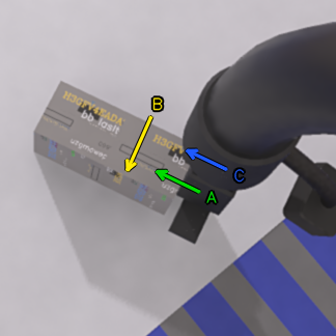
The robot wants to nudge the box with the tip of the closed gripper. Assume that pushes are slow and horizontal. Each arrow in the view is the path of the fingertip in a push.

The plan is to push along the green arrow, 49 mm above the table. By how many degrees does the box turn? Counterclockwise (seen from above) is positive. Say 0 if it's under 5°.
0
